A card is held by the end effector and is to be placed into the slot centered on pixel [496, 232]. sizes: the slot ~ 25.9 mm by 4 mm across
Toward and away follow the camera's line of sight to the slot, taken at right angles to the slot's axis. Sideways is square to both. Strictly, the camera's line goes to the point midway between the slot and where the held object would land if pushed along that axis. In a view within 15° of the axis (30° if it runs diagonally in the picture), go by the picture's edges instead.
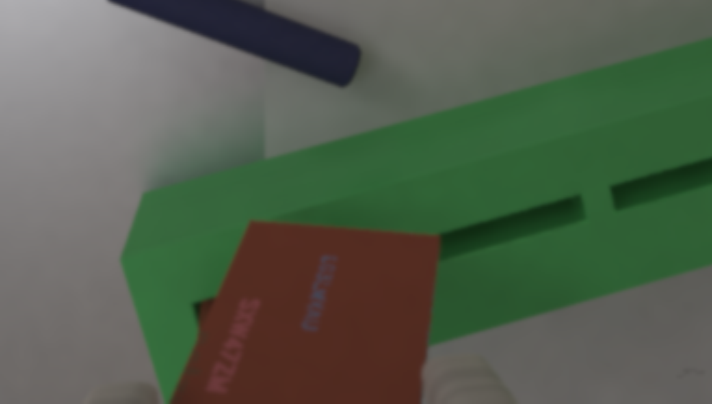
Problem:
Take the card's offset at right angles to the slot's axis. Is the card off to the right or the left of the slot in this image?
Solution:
The left
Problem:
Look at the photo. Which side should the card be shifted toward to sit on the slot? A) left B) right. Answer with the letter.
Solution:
B
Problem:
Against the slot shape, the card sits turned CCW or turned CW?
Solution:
CW
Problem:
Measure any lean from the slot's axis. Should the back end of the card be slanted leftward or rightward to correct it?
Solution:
It should be slanted rightward.
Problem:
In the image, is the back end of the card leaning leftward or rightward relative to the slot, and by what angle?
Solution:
Leftward, 19°
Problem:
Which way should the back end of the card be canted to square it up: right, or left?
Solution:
It should be canted right.
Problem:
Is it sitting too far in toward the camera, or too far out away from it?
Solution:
Too far in toward the camera
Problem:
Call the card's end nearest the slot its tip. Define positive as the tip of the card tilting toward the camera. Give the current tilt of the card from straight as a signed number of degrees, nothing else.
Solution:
6
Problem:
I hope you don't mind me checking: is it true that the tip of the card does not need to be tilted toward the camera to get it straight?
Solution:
Yes
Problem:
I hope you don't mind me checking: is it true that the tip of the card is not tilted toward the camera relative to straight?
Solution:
No
